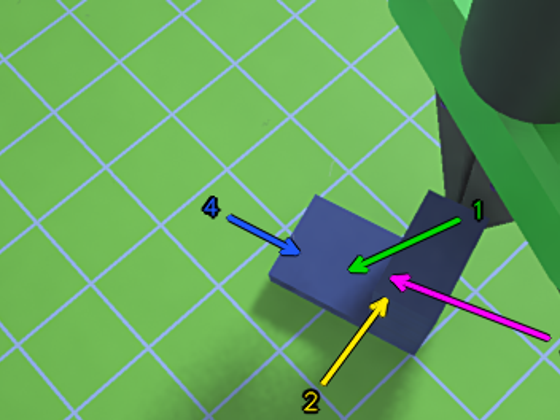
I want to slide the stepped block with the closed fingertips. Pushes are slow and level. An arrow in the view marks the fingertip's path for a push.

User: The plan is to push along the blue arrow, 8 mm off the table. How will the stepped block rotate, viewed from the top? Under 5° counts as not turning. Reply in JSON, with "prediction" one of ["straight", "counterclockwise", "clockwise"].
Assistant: {"prediction": "straight"}
